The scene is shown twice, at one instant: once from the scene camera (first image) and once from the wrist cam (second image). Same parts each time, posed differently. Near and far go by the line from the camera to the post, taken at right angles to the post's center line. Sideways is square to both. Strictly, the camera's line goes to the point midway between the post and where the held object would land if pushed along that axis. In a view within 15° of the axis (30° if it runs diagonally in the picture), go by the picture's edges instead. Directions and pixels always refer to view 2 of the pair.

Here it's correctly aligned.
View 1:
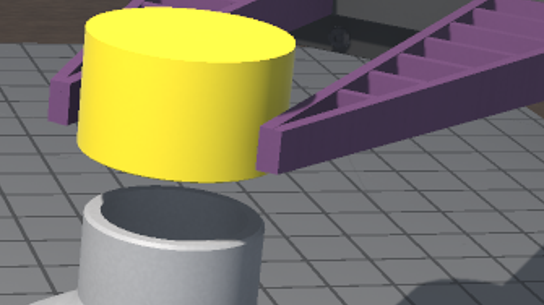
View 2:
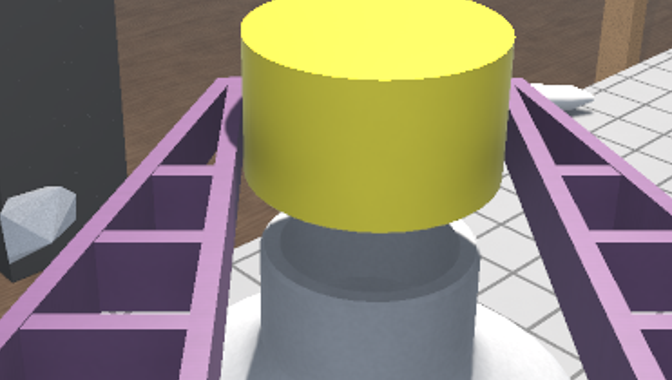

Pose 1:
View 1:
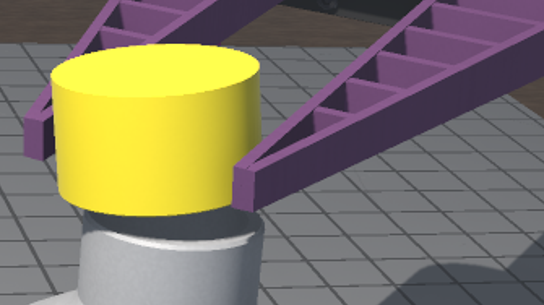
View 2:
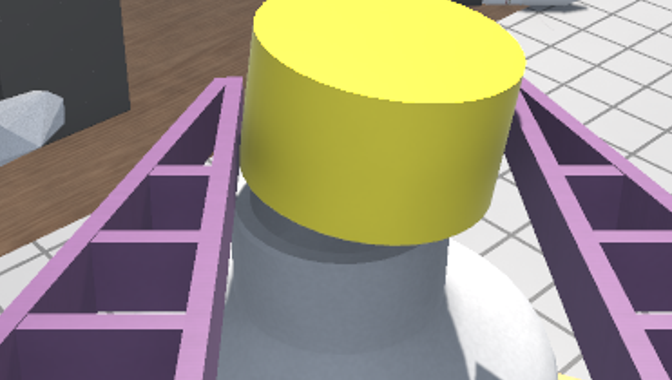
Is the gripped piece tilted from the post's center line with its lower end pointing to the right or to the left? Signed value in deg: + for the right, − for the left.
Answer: -6.9
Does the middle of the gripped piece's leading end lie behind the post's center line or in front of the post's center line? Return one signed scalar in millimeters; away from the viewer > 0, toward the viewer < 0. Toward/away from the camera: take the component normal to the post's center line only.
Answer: -0.2
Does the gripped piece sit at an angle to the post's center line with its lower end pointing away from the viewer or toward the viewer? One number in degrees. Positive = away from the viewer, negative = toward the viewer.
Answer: -3.0

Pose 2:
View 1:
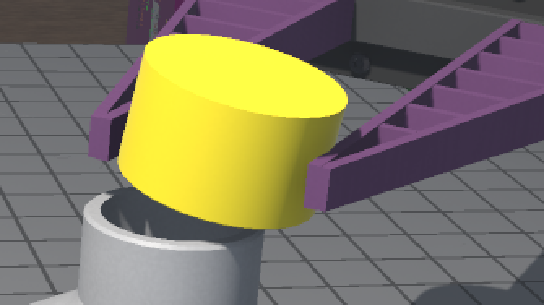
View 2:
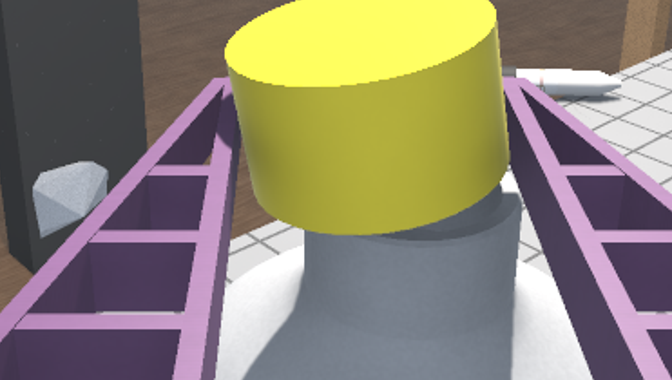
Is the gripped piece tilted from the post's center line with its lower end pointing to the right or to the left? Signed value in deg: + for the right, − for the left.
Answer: 9.5
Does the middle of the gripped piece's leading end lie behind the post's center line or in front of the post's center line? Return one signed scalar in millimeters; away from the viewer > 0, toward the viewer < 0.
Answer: -5.3
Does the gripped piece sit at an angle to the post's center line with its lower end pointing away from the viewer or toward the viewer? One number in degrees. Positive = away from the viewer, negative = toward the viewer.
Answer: 1.1

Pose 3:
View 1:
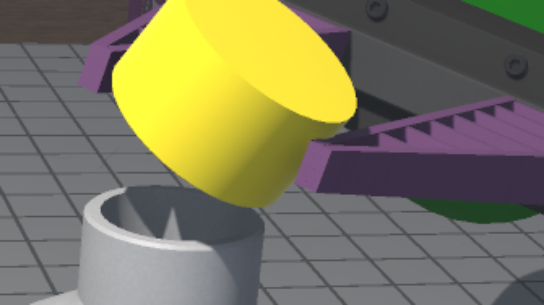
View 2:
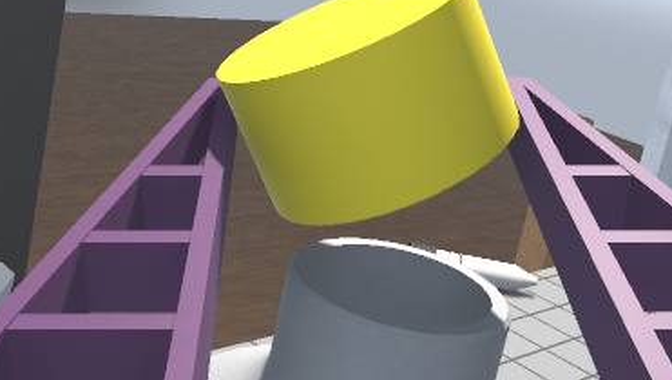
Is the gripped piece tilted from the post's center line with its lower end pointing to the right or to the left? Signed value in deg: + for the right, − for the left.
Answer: 32.3
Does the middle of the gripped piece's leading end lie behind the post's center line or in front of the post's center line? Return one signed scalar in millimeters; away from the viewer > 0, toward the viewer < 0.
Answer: 1.7
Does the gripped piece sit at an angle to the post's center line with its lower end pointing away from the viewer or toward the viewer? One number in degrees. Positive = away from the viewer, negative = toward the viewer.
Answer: 9.1

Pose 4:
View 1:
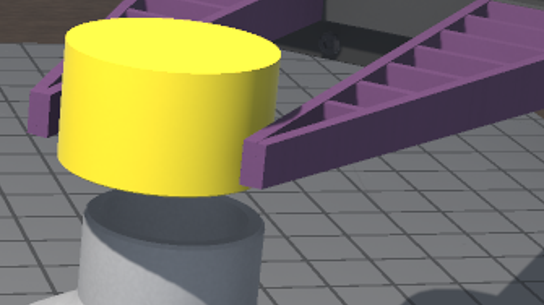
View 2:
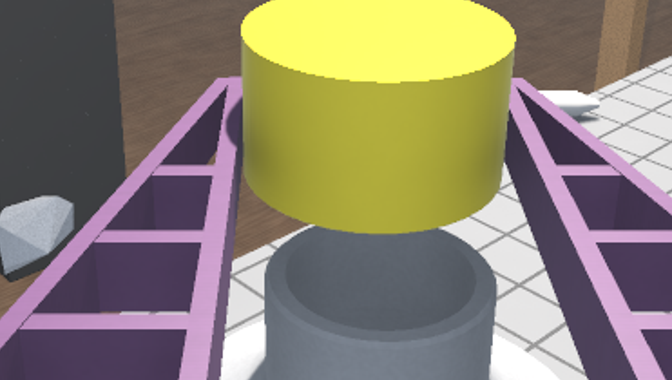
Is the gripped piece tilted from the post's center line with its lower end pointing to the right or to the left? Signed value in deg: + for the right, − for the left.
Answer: -0.3
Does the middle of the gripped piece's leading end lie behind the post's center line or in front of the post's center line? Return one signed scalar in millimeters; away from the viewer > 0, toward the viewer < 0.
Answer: 8.2
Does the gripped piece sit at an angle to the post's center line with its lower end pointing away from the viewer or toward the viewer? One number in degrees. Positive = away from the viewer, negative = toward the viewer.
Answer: 0.3

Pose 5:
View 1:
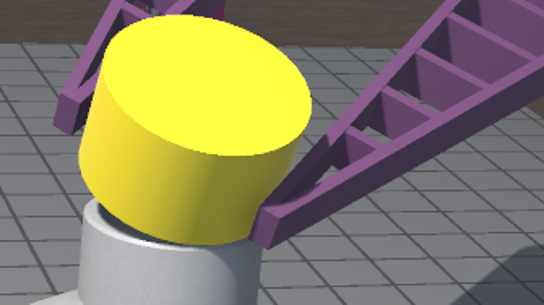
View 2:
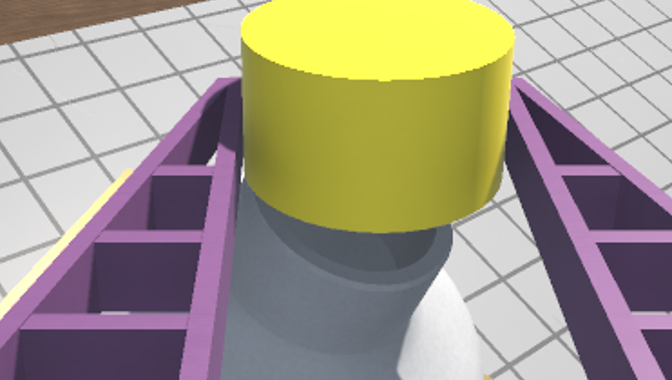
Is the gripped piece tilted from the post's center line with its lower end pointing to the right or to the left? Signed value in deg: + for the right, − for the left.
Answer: 22.5
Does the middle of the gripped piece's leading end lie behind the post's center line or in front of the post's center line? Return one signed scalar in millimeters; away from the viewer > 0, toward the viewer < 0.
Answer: -0.5
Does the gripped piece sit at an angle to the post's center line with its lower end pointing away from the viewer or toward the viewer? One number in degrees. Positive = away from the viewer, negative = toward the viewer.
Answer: -10.1
